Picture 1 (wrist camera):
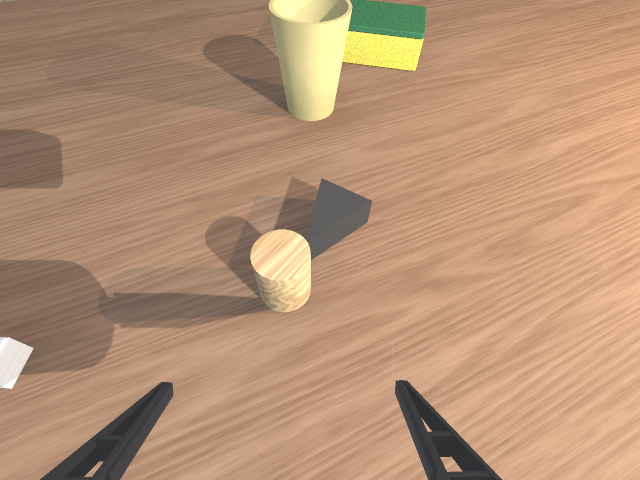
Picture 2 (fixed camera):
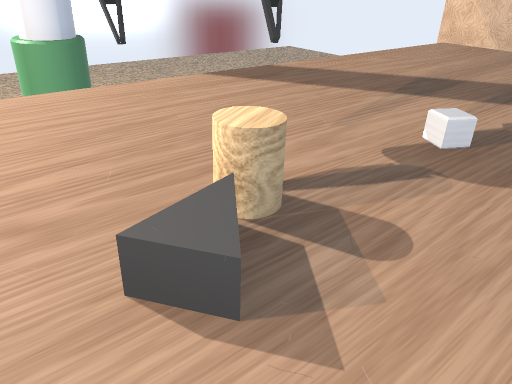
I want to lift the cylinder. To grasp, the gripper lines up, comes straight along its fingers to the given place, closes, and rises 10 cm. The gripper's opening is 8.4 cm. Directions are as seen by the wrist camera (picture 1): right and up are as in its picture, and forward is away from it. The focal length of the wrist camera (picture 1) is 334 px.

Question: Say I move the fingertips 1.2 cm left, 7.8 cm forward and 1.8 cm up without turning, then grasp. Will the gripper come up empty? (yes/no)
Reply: yes
